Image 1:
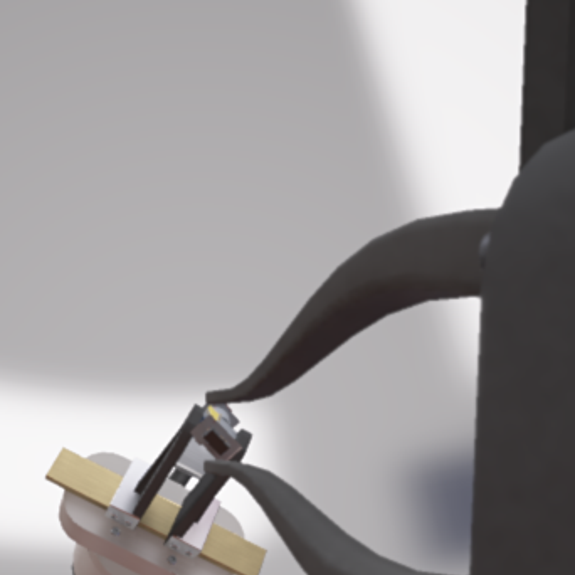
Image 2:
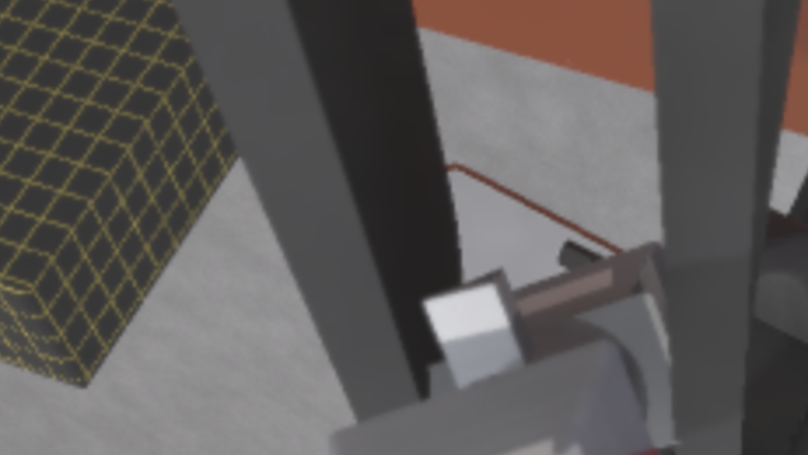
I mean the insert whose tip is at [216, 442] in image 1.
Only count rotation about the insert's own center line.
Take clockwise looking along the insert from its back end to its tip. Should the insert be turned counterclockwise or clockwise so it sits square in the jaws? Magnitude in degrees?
Clockwise, 19.0°
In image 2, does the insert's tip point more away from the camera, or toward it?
Away
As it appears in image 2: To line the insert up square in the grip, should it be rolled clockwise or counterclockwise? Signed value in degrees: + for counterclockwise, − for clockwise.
-19.0
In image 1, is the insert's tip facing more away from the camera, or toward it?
Toward
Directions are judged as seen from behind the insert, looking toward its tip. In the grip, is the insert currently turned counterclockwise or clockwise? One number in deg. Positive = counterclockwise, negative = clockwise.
19.0
